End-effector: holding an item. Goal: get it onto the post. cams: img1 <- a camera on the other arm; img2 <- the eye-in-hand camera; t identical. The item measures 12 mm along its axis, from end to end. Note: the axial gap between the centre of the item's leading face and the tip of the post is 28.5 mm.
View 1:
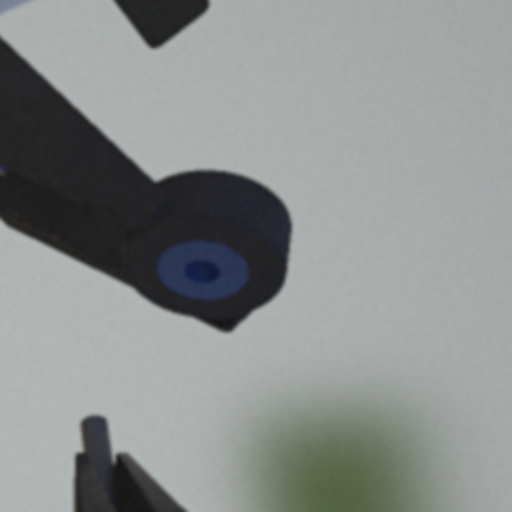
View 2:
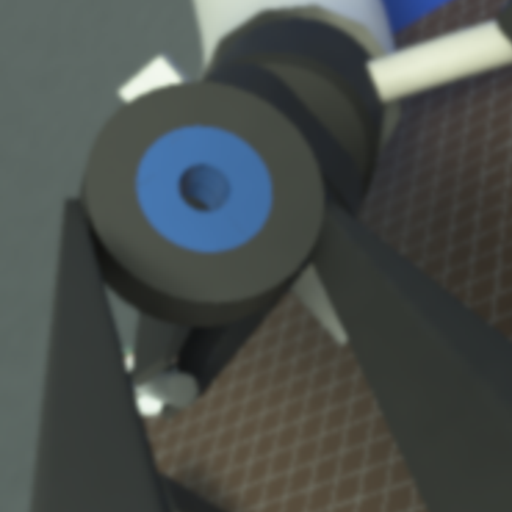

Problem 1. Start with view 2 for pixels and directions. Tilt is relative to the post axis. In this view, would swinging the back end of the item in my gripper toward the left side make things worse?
Yes

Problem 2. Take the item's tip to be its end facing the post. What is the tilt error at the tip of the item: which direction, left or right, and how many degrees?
Right, 2.8°

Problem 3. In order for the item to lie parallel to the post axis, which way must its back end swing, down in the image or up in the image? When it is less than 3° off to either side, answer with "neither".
Down

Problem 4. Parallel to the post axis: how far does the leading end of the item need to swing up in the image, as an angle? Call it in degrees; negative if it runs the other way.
17.1

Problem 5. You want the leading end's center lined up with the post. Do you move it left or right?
Right

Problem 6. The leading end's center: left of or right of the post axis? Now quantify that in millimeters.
Left, 5 mm

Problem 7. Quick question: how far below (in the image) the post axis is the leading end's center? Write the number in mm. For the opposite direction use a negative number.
-26

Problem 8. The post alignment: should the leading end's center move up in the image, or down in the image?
Down

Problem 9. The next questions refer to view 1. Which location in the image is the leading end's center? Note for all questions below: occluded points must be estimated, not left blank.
(202, 271)

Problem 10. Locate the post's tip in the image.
(93, 421)

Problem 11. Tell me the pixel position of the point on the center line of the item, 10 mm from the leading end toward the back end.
(207, 234)

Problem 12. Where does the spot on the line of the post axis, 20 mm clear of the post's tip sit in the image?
(83, 347)

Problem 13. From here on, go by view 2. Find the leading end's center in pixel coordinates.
(188, 219)

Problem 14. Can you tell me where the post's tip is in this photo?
(182, 391)

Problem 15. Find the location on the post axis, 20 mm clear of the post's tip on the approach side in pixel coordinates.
(213, 398)

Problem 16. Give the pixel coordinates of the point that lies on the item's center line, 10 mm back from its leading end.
(201, 194)

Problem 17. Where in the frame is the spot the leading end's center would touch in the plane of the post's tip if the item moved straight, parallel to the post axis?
(148, 230)

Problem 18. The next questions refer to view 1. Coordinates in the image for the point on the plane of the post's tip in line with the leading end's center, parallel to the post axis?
(227, 376)

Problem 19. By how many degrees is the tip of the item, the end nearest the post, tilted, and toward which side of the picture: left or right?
16.7° to the left

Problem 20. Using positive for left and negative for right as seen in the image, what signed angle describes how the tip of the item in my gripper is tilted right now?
16.7°

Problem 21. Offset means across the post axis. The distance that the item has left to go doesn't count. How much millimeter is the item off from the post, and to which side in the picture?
26 mm to the right

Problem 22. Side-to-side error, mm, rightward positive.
26 mm

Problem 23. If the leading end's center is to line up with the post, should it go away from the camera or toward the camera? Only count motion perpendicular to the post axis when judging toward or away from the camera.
Away

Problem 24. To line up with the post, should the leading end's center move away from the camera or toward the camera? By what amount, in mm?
Away, 6 mm
